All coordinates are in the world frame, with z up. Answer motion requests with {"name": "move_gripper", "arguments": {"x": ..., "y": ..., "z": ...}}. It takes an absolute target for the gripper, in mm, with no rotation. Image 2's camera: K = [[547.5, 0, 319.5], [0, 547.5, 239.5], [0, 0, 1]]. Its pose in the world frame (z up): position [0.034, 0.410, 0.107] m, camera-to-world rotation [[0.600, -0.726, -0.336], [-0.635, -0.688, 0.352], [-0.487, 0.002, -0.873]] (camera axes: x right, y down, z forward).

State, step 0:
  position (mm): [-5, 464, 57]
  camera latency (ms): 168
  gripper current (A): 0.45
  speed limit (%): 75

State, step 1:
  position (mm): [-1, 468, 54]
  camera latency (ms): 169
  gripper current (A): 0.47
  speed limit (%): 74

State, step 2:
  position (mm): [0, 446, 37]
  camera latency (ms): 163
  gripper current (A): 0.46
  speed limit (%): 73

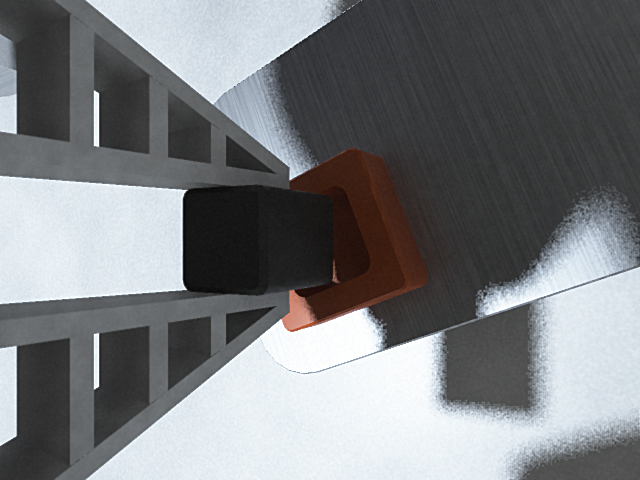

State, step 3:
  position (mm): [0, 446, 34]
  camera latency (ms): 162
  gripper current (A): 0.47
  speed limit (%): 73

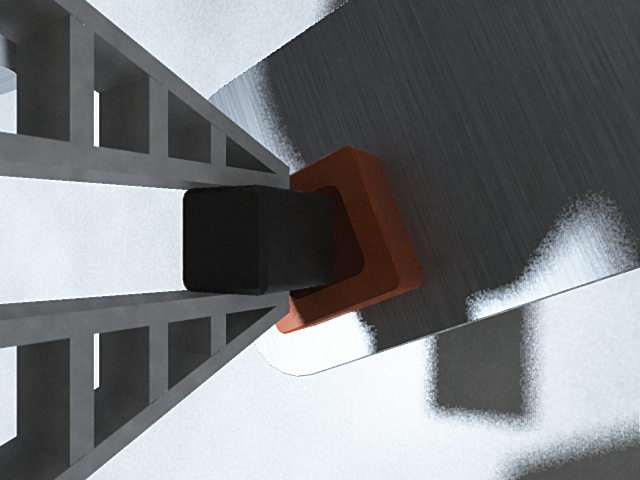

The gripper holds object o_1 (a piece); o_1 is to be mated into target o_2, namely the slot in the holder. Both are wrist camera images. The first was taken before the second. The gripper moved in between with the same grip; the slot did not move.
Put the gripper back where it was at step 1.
{"name": "move_gripper", "arguments": {"x": -1, "y": 468, "z": 54}}
